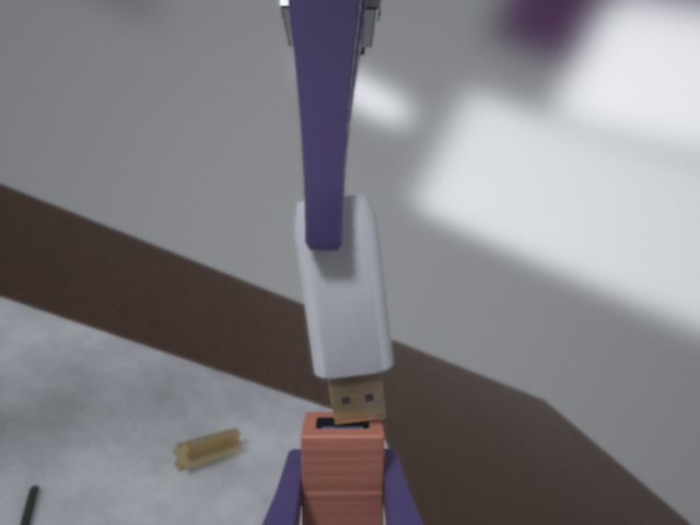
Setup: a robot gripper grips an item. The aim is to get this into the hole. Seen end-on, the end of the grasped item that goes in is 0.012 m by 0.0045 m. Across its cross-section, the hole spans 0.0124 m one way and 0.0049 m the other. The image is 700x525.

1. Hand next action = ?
Swing the item's tail end 7° right, pivoting on its leading end. Move the item 4.1 mm left and 1.0 mm to the near side. Then push it straight in.
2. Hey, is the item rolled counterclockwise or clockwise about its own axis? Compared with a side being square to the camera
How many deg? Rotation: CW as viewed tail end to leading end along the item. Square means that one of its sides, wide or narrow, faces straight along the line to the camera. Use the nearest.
clockwise, 1°
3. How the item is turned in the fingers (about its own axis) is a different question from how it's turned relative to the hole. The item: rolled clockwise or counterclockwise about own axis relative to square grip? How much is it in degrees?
clockwise, 2°
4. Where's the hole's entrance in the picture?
(342, 422)
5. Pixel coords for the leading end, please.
(360, 417)
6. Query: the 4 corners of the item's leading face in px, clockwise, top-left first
(335, 415), (384, 409), (386, 419), (334, 425)
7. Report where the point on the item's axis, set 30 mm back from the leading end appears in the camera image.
(344, 293)
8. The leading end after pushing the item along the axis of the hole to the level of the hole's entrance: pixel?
(360, 420)
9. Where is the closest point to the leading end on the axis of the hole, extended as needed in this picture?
(342, 419)
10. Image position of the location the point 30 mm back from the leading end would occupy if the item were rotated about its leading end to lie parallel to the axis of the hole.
(360, 291)
